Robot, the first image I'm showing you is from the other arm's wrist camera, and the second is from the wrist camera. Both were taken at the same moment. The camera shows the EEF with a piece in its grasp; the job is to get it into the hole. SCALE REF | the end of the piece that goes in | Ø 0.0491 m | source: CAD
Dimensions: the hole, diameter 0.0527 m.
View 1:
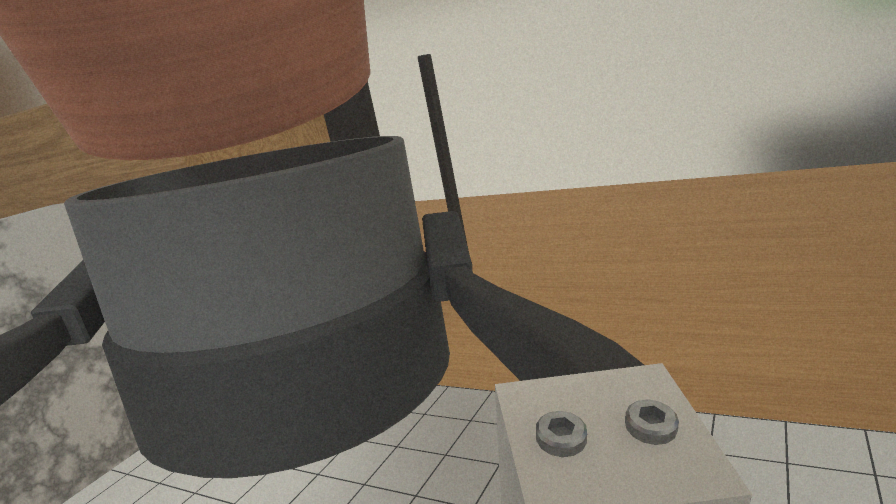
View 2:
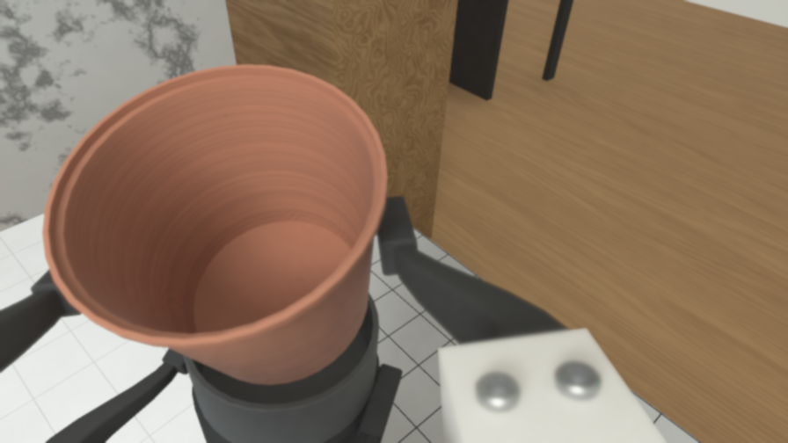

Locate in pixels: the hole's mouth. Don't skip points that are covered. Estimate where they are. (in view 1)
(246, 163)
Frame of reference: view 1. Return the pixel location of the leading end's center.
(228, 94)
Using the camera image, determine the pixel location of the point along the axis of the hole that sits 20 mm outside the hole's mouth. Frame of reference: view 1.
(216, 45)
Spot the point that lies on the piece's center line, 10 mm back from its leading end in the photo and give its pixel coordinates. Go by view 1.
(207, 34)
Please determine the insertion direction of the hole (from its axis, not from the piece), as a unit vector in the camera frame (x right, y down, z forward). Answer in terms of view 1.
[0.16, 0.95, 0.27]
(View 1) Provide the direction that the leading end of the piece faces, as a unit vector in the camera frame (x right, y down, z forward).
[0.12, 0.81, 0.57]
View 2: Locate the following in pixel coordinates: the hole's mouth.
(283, 322)
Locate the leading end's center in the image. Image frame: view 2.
(280, 294)
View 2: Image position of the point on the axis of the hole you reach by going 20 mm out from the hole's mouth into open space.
(278, 274)
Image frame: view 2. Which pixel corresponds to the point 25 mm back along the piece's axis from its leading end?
(257, 252)
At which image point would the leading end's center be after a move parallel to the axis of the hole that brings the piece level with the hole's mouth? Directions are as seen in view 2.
(283, 322)
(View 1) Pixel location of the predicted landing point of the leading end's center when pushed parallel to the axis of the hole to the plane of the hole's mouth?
(246, 163)
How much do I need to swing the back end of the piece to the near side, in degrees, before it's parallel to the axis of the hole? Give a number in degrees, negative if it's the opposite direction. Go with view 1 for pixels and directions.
-19
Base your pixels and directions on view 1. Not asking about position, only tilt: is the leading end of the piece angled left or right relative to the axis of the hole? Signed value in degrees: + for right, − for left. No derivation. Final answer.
5
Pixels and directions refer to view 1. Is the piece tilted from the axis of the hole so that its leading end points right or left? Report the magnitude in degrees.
5° right
